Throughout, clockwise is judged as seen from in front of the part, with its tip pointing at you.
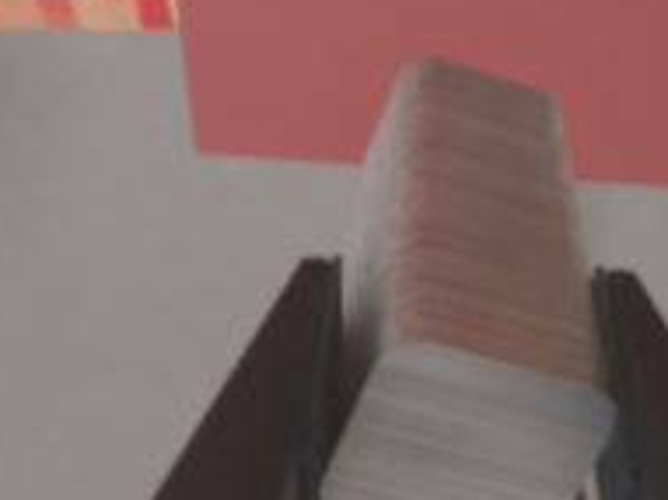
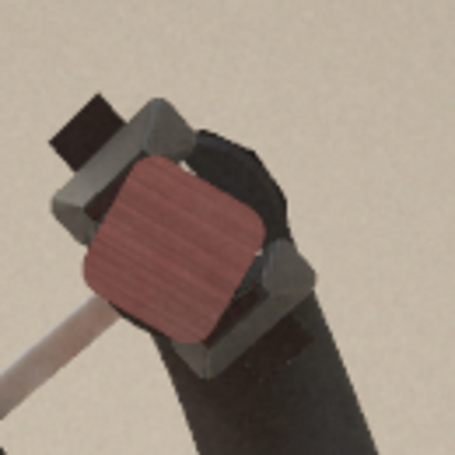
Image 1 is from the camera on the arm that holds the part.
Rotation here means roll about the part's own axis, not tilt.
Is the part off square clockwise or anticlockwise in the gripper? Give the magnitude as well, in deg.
Anticlockwise, 18°

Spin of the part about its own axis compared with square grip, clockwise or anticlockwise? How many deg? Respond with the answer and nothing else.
Anticlockwise, 18°
